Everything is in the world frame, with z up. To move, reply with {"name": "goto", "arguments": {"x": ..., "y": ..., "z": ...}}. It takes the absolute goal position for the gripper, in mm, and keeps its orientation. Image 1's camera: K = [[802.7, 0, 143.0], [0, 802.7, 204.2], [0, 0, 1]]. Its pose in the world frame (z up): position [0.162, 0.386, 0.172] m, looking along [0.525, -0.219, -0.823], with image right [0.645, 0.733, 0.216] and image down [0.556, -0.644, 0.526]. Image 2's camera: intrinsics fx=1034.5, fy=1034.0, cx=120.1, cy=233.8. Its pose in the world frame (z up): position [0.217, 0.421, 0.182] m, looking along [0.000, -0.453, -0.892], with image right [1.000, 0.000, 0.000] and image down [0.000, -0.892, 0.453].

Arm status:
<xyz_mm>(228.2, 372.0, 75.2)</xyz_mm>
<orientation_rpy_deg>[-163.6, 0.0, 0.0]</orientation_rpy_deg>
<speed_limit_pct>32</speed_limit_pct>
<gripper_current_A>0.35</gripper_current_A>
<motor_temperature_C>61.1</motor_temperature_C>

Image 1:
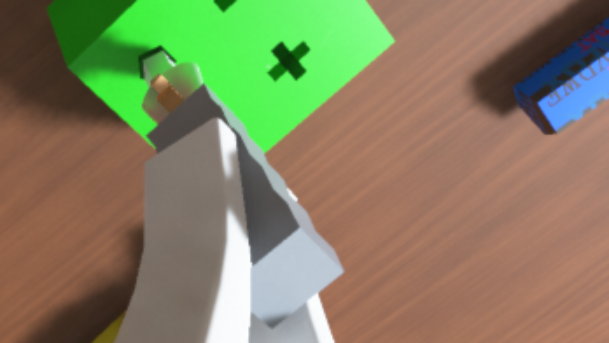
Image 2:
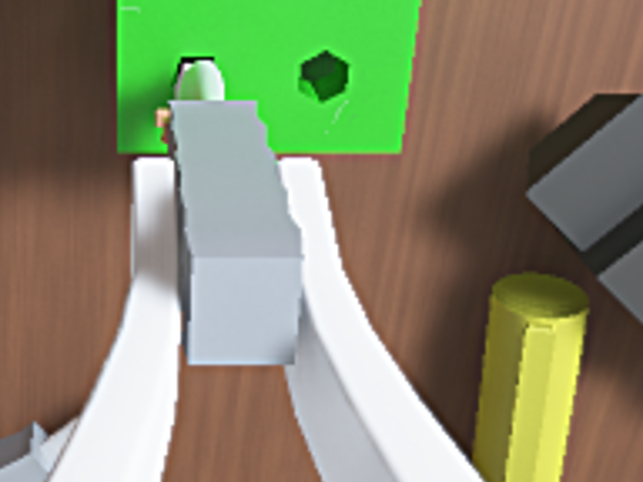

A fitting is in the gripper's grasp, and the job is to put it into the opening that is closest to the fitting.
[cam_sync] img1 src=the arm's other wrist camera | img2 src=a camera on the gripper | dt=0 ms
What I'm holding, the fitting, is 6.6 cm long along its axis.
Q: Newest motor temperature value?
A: 61.1 C

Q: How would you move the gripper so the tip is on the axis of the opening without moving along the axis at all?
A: {"name": "goto", "arguments": {"x": 228.2, "y": 372.0, "z": 75.2}}

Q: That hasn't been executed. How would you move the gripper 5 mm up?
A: {"name": "goto", "arguments": {"x": 228.2, "y": 372.0, "z": 80.2}}
